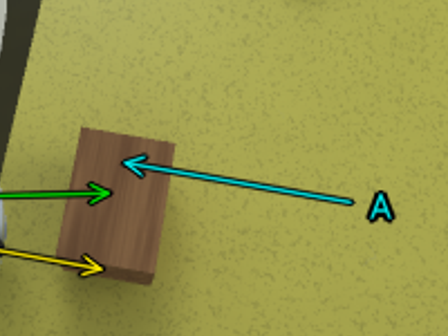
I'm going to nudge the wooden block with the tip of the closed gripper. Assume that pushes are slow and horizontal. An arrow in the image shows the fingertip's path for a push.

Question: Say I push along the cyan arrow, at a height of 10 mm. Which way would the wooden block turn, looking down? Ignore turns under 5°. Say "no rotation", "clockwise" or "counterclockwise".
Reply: counterclockwise
